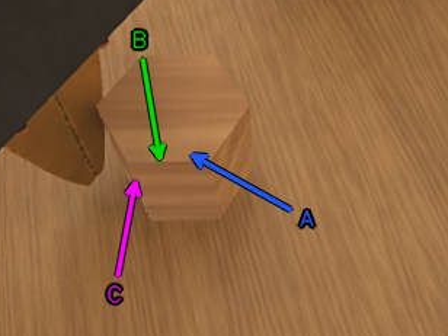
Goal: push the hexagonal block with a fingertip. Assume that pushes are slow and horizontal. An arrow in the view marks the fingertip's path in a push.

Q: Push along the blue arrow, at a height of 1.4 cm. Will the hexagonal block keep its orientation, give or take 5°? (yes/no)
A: yes

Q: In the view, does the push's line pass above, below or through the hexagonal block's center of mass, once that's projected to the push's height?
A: Through it

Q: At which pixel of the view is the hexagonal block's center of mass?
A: (181, 140)

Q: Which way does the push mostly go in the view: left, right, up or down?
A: left

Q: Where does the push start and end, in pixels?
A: From (289, 209) to (193, 155)
